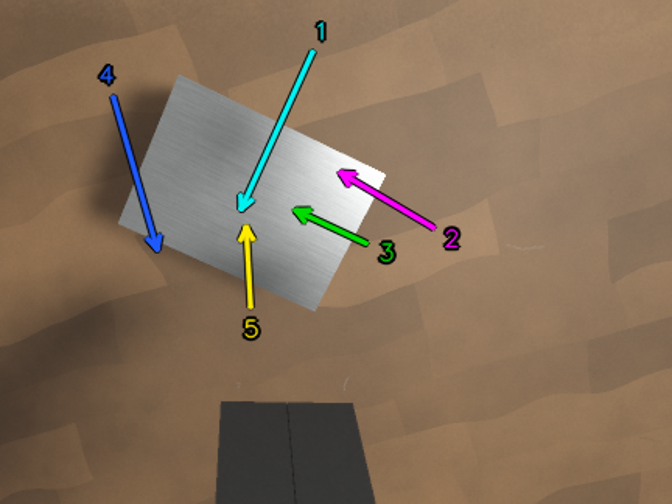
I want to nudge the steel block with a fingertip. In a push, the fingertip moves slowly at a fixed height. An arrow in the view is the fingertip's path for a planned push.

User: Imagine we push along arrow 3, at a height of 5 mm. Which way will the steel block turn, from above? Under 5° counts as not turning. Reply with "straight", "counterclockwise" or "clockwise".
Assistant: straight
